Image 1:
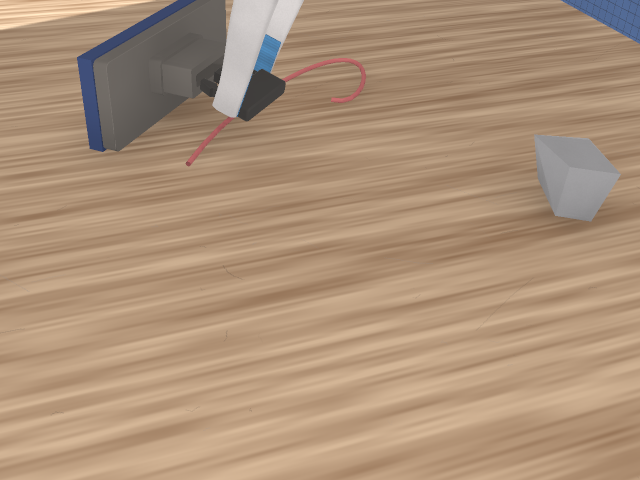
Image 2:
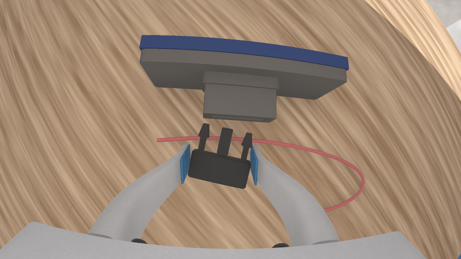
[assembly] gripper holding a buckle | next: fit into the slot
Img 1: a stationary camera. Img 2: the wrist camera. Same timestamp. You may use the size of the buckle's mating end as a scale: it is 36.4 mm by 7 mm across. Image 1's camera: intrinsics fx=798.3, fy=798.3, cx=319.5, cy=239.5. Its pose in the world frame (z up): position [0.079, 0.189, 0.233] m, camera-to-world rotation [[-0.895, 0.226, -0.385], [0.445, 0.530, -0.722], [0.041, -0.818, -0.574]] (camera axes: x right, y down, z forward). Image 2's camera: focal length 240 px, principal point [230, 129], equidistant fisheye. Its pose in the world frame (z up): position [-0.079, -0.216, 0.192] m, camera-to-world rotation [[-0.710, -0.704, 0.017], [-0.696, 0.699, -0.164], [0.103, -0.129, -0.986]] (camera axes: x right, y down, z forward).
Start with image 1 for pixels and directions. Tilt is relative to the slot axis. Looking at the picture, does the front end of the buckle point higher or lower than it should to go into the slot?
higher
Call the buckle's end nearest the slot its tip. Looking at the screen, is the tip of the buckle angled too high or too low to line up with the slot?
Too high
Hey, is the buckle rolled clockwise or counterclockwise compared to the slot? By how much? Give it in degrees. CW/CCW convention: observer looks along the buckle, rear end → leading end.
counterclockwise, 7°
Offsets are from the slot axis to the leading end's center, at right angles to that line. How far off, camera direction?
7 mm too close to the camera.
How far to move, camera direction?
7 mm away from the camera.
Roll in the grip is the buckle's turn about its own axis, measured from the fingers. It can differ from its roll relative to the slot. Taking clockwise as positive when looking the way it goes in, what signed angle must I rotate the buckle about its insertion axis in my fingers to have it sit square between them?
4°
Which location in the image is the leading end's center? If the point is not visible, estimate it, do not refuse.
[217, 73]
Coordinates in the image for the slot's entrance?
[211, 70]
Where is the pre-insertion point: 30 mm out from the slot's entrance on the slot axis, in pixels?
[255, 79]
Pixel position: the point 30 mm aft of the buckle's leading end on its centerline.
[257, 96]
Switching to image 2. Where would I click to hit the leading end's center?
[227, 128]
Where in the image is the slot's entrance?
[238, 118]
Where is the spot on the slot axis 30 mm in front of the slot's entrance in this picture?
[236, 162]
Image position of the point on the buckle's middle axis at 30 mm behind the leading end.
[218, 171]
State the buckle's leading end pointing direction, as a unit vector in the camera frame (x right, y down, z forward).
[0.21, -0.97, -0.09]
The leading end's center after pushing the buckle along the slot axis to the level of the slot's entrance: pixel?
[228, 116]
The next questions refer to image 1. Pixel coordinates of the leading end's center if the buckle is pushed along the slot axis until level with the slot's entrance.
[205, 71]
